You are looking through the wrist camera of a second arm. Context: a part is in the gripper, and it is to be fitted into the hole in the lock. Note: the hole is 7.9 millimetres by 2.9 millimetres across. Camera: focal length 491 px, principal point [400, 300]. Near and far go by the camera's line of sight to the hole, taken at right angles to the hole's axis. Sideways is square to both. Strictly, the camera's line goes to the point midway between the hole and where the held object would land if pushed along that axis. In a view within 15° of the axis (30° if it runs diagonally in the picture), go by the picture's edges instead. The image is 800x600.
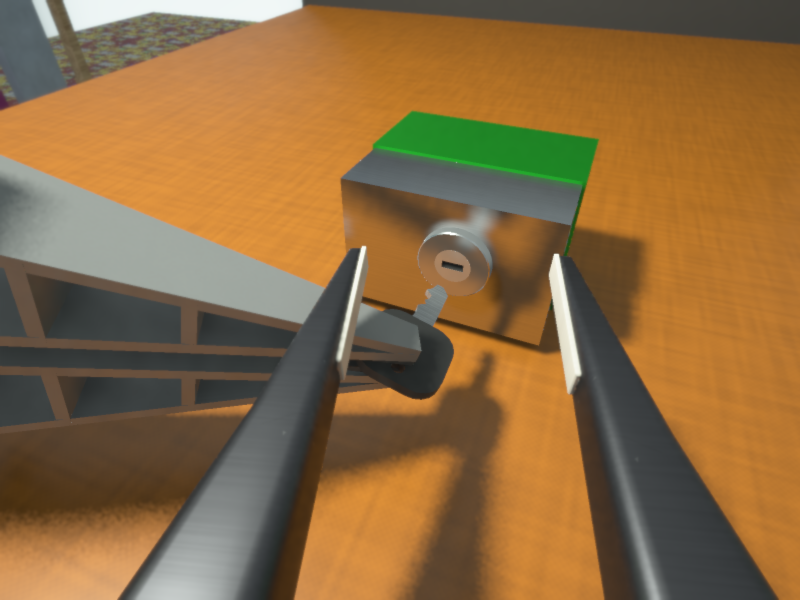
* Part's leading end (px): [439, 288]
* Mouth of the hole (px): [452, 266]
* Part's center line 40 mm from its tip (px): [395, 371]
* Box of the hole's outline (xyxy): [441, 260, 463, 272]
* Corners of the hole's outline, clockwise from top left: [441, 260], [463, 265], [462, 272], [441, 266]
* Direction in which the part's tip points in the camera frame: [0.36, -0.58, 0.73]
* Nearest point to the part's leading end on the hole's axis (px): [439, 288]
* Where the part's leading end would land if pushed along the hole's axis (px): [452, 266]
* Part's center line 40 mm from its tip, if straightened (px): [391, 372]
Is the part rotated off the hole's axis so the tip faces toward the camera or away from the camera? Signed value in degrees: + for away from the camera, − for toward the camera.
2.0
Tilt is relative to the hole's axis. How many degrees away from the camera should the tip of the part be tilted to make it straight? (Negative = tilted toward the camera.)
-2.0°
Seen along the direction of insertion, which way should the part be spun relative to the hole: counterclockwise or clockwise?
It should be spun counterclockwise.
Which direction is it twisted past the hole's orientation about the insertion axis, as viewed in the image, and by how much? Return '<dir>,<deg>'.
clockwise,17.6
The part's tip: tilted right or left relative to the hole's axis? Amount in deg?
Left, 1.4 degrees
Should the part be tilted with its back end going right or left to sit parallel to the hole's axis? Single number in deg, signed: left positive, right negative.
1.4
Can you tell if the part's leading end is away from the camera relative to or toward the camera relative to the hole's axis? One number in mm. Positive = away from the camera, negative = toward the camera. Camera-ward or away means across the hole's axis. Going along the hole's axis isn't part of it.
0
